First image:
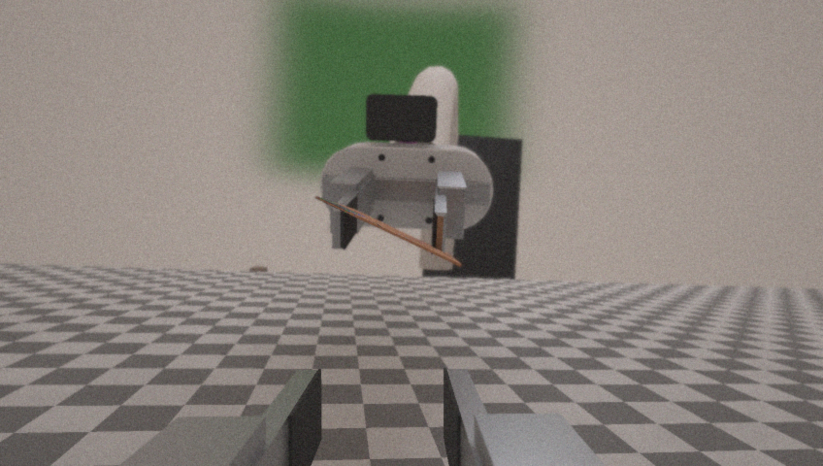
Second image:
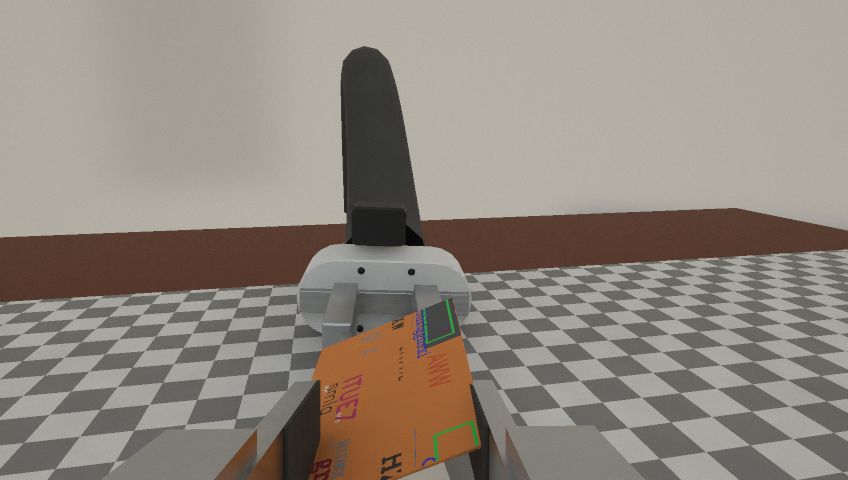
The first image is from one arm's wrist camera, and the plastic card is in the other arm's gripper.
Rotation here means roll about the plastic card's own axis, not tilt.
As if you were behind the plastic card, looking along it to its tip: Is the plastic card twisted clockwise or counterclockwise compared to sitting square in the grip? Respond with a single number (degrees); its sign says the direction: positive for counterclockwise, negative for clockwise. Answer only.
22.4

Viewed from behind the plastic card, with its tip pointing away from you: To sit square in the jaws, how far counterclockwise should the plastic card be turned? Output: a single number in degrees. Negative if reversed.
-22.4

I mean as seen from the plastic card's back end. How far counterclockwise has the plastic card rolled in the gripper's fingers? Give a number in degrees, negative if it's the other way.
22.4

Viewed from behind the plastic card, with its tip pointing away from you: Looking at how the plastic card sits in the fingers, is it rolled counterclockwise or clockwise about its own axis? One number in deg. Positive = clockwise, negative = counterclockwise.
-22.4
